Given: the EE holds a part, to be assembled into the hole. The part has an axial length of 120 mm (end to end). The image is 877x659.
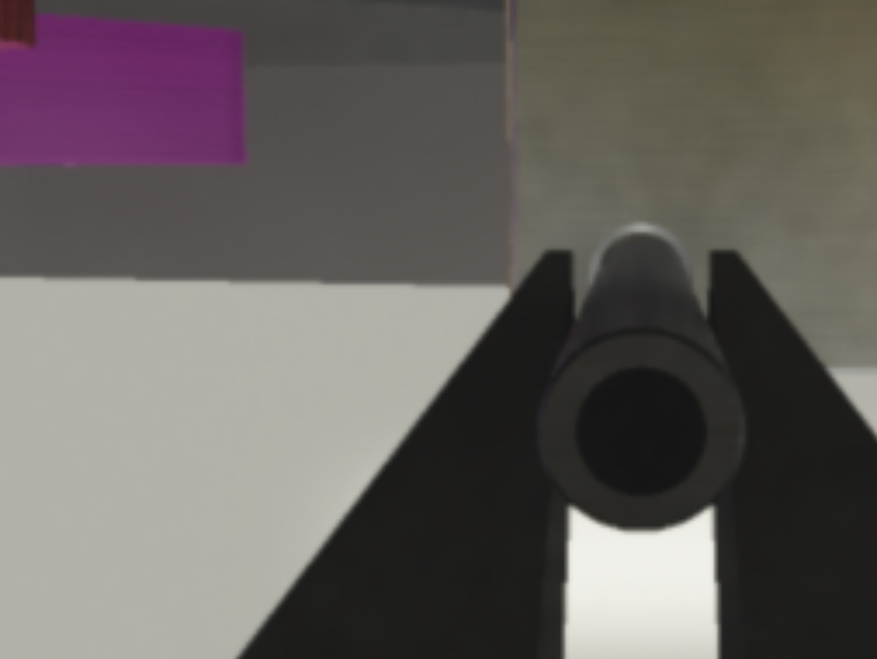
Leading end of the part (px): (641, 287)
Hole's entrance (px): (640, 276)
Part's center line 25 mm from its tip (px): (641, 302)
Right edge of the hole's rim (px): (684, 276)
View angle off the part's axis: 4 degrees
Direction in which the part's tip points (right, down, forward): [0.00, -0.11, 0.99]

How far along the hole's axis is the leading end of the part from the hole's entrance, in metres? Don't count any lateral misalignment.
Can't tell exactly from nearly end-on: probably 0.0180 to 0.0430 m. A side view would settle it.
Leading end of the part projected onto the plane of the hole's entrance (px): (641, 276)
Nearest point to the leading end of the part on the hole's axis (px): (640, 287)
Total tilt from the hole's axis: 0 degrees
